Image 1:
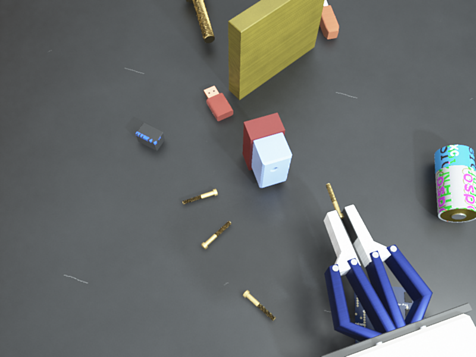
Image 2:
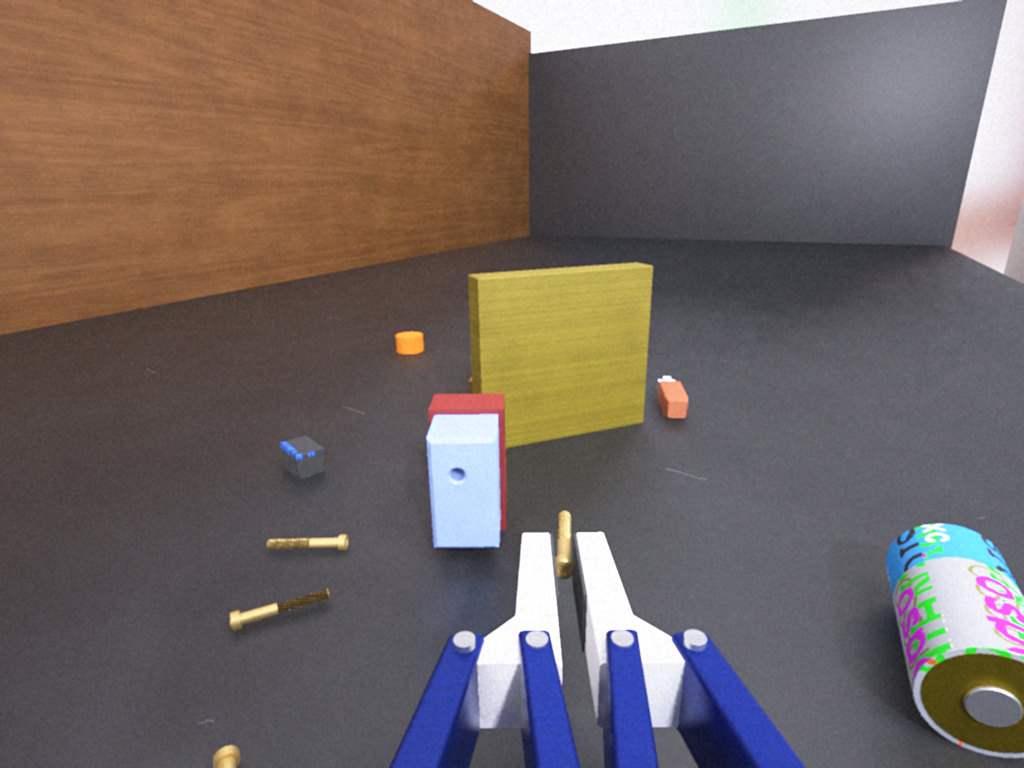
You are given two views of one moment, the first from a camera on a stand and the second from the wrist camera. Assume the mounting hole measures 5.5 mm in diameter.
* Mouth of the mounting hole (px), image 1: [274, 169]
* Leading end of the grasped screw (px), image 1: [327, 184]
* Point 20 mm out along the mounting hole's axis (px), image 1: [282, 190]
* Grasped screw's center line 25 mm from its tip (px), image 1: [337, 210]
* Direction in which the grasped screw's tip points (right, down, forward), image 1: [-0.23, -0.84, 0.50]
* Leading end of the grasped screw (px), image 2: [564, 516]
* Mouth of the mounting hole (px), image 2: [457, 475]
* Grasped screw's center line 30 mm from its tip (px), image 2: [563, 566]
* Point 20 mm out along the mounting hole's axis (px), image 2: [451, 503]
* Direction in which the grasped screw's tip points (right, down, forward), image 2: [0.10, -0.24, 0.97]
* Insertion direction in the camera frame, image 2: [0.01, -0.32, 0.95]
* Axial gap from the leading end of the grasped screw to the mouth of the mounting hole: 26.7 mm
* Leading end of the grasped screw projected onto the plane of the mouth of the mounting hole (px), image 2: [558, 477]
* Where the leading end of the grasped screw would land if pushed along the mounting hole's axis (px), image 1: [315, 157]
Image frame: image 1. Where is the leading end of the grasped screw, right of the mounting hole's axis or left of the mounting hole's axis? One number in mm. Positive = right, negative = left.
36.0
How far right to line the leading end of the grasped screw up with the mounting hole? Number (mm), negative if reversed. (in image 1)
-36.0
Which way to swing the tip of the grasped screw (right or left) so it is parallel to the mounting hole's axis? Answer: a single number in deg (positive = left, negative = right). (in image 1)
4
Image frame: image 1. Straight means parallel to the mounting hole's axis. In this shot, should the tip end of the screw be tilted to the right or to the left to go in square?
It should be tilted to the left.
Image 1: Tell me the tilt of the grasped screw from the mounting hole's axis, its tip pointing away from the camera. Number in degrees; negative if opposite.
6
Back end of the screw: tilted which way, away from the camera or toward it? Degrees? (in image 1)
Toward the camera, 6°
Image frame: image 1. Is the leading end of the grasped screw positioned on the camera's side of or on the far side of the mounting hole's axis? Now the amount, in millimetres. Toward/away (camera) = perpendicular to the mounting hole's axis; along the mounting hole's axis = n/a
Far side, 12.1 mm
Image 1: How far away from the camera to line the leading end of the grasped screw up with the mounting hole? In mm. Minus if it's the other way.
-12.1
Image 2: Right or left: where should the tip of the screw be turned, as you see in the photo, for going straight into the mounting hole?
left
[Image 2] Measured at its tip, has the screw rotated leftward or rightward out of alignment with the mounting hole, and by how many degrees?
Rightward, 6°
